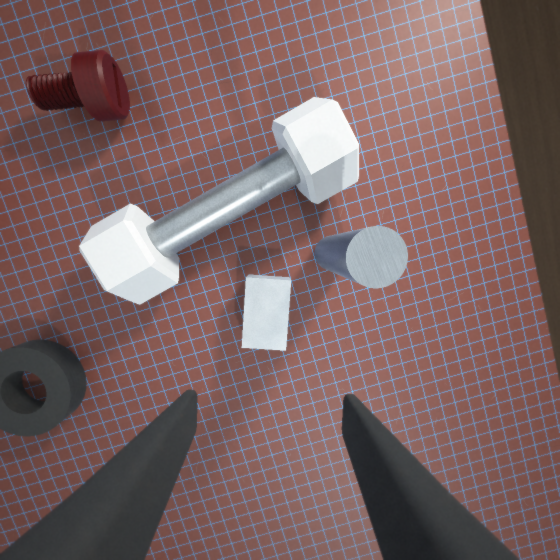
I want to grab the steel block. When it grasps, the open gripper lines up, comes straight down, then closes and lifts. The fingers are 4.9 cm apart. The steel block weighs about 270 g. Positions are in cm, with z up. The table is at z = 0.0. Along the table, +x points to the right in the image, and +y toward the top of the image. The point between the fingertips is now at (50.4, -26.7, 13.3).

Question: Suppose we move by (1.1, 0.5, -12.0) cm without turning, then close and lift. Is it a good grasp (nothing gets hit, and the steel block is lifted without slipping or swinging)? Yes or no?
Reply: No

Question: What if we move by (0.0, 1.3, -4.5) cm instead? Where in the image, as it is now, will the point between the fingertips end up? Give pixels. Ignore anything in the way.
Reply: (271, 336)

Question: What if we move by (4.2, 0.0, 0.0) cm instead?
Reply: (393, 411)

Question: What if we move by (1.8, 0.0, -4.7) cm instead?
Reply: (308, 361)

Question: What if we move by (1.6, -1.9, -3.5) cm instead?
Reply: (305, 410)
